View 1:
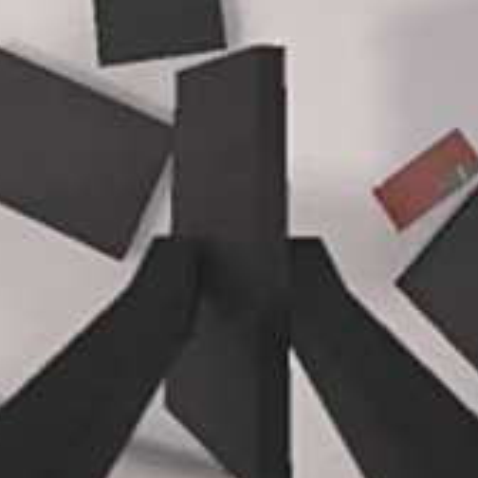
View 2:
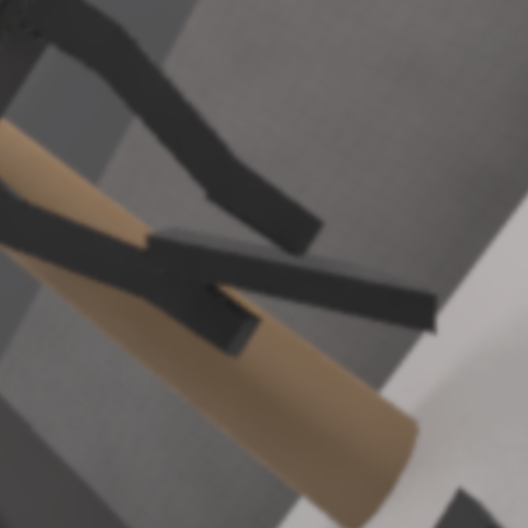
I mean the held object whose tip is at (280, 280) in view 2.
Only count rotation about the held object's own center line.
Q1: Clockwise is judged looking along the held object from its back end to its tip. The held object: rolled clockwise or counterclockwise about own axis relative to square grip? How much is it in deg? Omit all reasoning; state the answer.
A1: clockwise, 25.6°
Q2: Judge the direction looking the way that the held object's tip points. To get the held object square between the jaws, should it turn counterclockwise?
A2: yes
